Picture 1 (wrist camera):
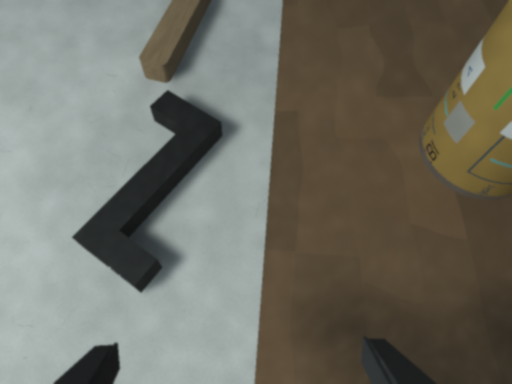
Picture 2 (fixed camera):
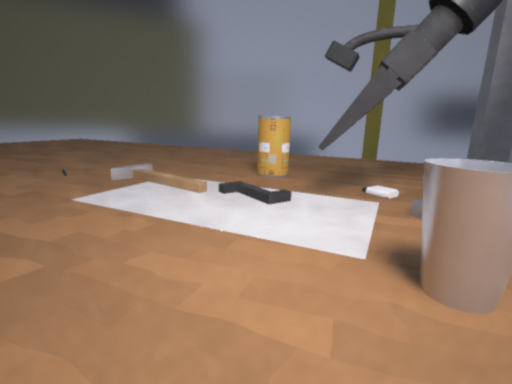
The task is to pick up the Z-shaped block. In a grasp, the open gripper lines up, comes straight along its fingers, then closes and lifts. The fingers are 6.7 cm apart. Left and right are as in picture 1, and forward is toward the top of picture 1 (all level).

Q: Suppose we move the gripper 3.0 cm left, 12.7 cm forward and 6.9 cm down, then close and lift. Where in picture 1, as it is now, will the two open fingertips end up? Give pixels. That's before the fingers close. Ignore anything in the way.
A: (137, 131) and (251, 130)

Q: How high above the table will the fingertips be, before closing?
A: 0.8 cm

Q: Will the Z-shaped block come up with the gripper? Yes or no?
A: Yes
